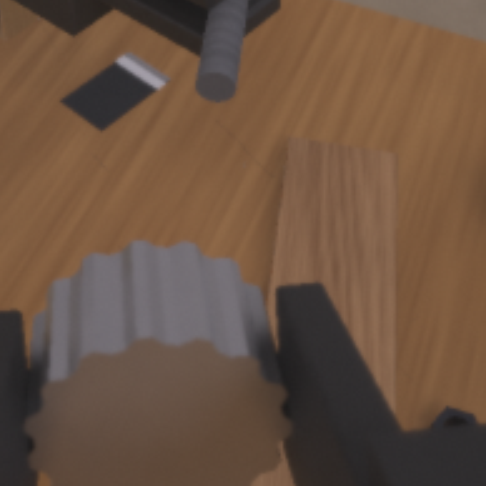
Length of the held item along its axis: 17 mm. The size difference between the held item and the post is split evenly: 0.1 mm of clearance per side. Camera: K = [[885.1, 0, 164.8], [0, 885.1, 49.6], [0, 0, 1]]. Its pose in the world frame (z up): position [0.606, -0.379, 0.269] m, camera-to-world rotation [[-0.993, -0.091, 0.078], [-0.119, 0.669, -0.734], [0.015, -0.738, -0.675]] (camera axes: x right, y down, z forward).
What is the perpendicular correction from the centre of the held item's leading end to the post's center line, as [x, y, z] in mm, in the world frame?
[-3.0, 0.1, -3.9]
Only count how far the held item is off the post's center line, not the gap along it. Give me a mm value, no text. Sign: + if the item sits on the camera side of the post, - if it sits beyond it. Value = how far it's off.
3.7
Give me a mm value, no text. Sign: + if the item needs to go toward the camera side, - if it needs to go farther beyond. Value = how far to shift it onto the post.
-3.7
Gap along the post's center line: 53.1 mm
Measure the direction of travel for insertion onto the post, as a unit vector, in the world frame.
[-0.04, -1.00, -0.01]
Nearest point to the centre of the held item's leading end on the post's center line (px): (172, 351)
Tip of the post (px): (215, 87)
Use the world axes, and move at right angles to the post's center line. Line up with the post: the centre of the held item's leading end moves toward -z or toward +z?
-z
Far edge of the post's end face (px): (212, 101)
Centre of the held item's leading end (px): (151, 333)
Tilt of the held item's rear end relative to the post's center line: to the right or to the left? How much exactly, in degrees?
11° right
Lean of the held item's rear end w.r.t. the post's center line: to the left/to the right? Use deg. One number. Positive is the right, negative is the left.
11
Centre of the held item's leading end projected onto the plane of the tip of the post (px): (200, 70)
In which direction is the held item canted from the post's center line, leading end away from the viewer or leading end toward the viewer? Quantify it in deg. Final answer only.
16° away
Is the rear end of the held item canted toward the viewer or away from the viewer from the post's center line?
Toward
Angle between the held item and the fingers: 19°
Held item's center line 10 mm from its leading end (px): (156, 391)
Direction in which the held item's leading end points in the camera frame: [-0.07, -0.46, 0.88]
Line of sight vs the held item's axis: 45°
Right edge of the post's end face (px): (236, 91)
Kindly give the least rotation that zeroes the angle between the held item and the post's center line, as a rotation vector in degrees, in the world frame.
[-15, 1, -13]
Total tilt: 19°
